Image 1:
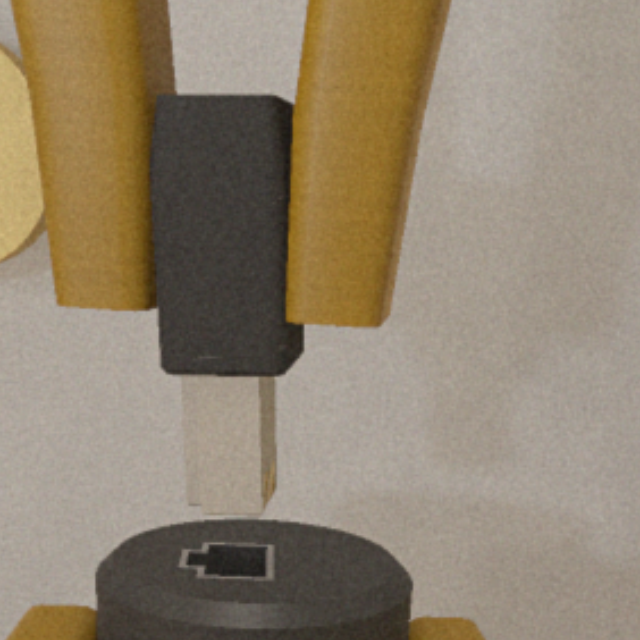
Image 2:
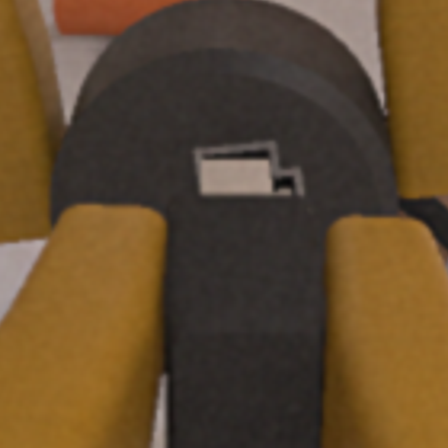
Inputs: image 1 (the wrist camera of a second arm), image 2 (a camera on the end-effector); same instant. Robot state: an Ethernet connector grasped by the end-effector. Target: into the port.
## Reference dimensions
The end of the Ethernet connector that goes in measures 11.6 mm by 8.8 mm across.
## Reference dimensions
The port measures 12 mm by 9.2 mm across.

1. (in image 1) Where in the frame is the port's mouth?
(236, 560)

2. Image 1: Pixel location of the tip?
(240, 502)

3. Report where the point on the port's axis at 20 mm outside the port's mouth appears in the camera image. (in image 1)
(240, 385)

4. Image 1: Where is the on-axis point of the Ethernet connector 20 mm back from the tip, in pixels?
(234, 316)

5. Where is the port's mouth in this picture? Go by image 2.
(243, 204)

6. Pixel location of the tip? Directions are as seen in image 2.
(235, 213)

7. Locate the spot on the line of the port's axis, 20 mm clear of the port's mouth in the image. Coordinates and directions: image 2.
(238, 289)

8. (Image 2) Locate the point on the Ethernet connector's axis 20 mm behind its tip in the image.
(240, 302)

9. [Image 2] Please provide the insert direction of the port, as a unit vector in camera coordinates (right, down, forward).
[-0.07, -0.43, 0.90]

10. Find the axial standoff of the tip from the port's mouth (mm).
7.6

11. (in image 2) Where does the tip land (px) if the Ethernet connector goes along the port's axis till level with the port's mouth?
(237, 184)

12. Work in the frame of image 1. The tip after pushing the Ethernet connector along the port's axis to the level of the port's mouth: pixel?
(239, 567)

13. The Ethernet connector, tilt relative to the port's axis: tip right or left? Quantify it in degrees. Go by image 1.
3° right

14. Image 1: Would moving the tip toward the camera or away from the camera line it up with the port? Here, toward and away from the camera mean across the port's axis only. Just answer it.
Away

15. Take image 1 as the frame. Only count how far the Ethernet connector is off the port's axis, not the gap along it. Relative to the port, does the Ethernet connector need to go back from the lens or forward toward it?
Back from the lens, 2.4 mm.

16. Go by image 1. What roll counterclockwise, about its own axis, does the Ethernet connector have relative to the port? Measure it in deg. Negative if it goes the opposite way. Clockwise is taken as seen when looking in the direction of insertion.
-8

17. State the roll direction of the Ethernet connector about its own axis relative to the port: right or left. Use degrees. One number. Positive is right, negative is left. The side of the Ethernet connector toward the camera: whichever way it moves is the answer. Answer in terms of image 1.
-8

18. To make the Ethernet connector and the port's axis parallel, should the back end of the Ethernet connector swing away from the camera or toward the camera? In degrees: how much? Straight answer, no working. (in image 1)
0°
